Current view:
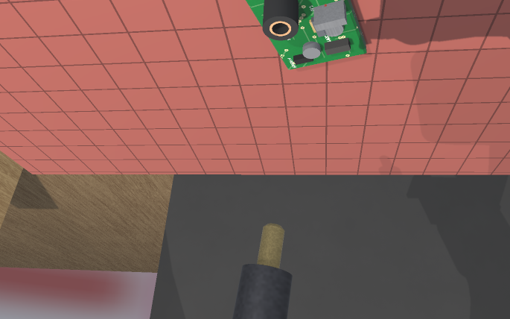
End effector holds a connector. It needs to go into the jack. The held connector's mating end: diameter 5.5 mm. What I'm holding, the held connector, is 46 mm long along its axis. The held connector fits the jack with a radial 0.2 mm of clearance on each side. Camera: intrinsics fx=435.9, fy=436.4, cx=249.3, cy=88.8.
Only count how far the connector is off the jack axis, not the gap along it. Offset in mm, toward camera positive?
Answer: 2.9 mm

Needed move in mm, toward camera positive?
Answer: -2.9 mm

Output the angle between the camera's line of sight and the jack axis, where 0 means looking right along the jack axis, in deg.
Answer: 48

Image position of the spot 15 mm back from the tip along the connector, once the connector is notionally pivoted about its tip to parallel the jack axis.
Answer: [272, 290]

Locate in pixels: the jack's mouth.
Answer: [280, 28]

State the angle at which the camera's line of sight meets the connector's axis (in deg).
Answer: 73

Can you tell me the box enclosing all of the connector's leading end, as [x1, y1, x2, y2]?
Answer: [266, 223, 281, 228]

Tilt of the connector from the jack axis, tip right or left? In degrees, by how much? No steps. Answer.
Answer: 7 degrees right

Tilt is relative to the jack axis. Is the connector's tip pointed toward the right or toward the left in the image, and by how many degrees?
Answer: Toward the right, 7°

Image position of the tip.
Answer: [274, 226]

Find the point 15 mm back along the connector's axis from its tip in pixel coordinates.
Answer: [264, 289]

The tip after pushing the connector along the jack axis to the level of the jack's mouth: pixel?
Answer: [280, 23]

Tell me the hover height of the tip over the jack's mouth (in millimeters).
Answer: 68.7

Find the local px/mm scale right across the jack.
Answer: 2.9

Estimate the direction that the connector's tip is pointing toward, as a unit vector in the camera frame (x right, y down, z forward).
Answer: [0.19, -0.81, 0.56]

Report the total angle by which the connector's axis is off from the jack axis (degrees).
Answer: 7
